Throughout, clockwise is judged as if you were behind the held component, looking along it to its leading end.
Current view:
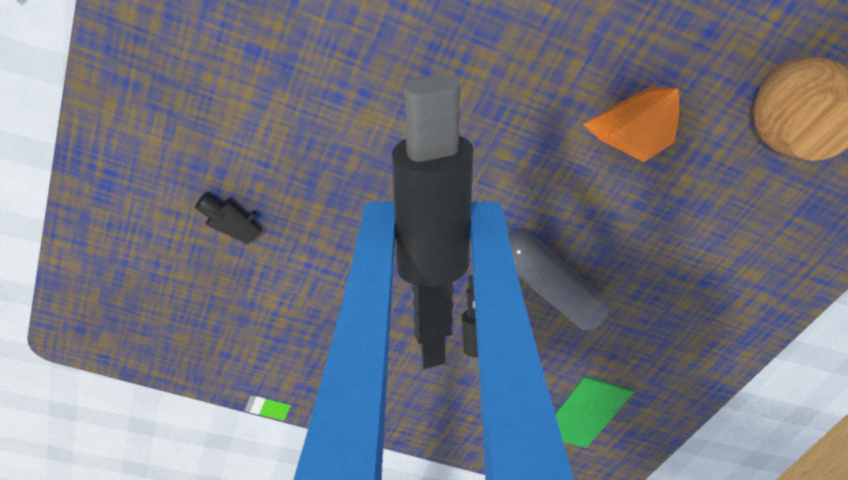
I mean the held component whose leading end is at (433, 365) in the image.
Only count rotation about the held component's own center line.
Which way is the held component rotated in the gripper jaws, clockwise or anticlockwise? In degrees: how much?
20 deg anticlockwise
